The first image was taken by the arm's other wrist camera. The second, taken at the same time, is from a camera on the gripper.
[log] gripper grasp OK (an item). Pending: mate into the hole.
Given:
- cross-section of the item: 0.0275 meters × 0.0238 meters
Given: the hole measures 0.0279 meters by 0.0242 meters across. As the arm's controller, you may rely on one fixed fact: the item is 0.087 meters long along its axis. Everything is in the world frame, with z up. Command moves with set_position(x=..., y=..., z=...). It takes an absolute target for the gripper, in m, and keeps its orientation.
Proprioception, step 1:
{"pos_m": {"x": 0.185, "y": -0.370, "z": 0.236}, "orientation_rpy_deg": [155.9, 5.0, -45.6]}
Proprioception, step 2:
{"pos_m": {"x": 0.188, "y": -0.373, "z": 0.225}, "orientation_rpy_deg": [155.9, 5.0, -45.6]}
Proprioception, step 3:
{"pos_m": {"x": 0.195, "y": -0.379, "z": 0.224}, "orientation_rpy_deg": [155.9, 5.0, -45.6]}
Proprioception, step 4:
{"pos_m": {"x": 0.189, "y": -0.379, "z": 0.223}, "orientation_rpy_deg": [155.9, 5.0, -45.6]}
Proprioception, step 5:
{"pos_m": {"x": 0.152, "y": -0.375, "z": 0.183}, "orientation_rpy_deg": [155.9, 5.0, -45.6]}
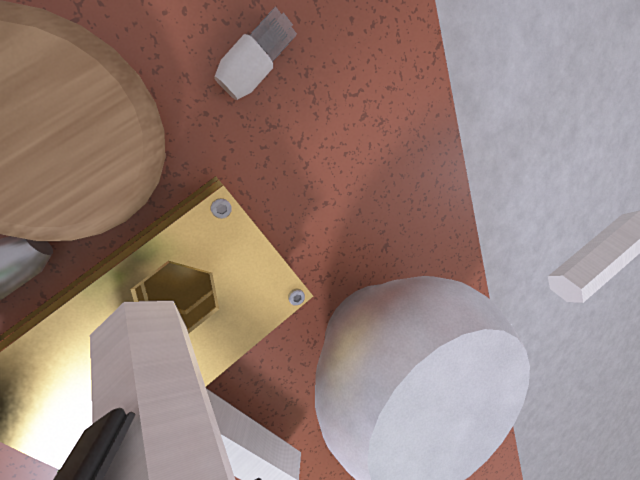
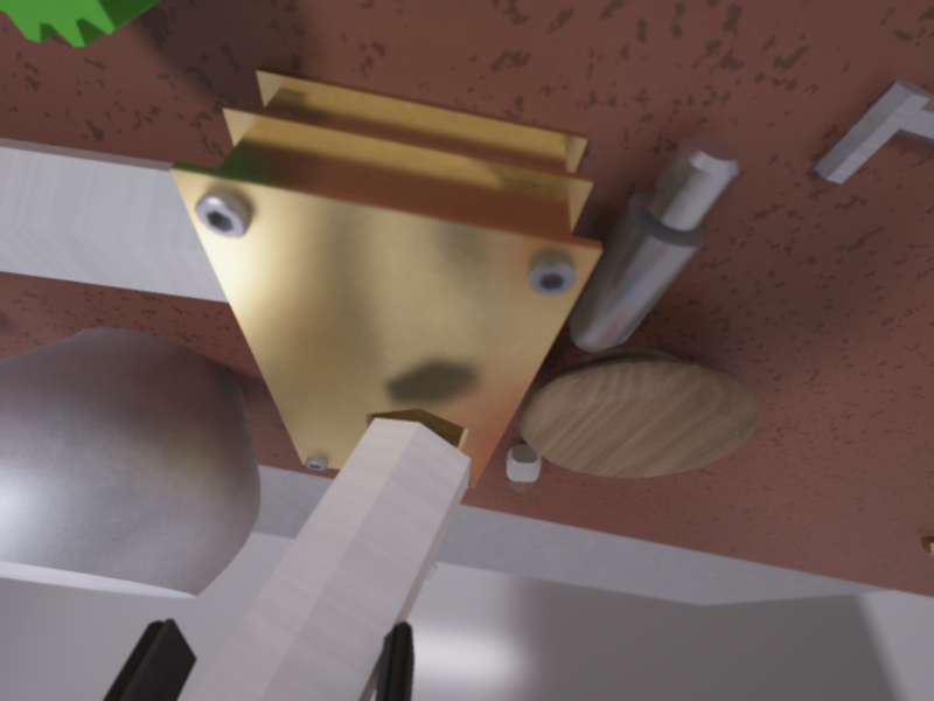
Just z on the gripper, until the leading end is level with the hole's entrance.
set_position(x=0.152, y=-0.375, z=0.174)
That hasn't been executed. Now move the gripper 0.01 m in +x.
set_position(x=0.162, y=-0.375, z=0.183)
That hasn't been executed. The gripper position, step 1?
{"x": 0.185, "y": -0.370, "z": 0.236}
